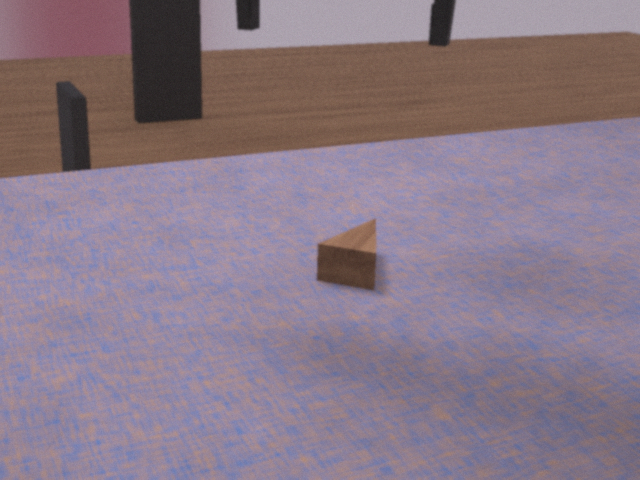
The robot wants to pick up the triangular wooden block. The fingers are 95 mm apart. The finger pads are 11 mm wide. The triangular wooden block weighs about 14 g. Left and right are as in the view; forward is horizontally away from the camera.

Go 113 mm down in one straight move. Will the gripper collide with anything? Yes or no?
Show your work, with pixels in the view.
Path of the gripper's tip: (340, 36) to (333, 240)
Height above the table: 145 mm to 32 mm
Nothing is in the way.
Answer: No
